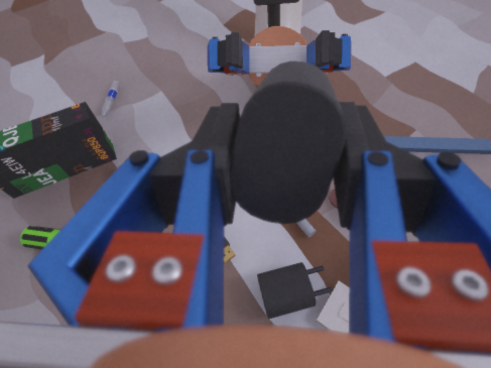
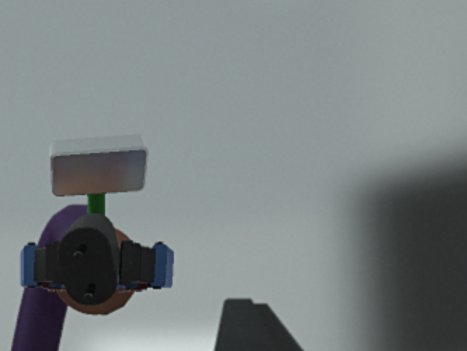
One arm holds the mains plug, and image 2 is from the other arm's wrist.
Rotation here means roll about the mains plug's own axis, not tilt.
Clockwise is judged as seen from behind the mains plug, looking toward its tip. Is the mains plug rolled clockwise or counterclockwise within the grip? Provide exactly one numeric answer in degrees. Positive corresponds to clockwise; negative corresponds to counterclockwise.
14
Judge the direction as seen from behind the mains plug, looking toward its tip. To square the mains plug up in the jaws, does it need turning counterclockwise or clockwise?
Counterclockwise
